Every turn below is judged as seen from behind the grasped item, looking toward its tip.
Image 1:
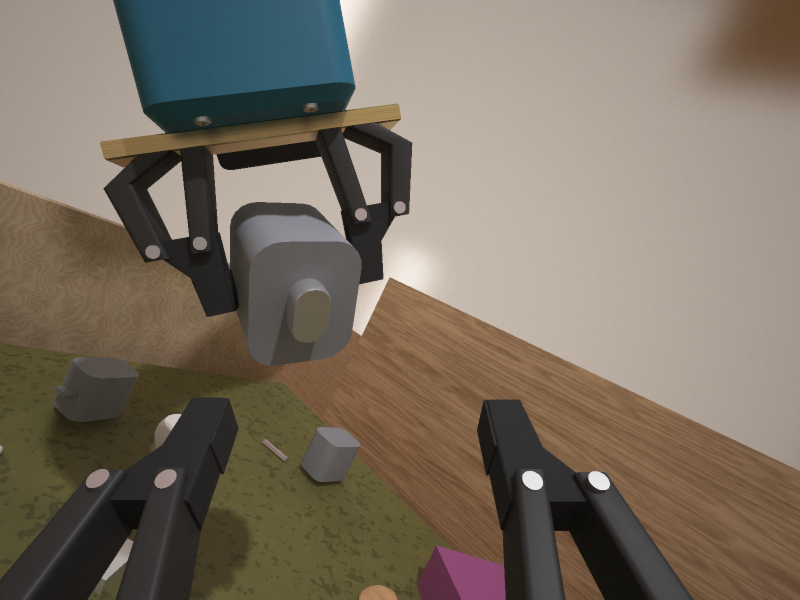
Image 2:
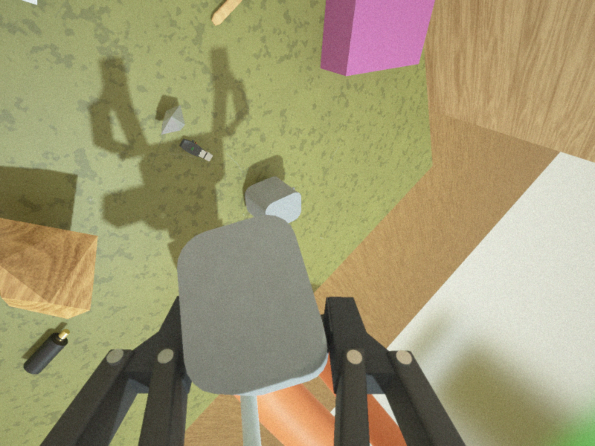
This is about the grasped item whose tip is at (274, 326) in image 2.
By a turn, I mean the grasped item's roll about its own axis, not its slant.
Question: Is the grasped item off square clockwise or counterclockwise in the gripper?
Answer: counterclockwise
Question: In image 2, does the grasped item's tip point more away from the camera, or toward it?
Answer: away
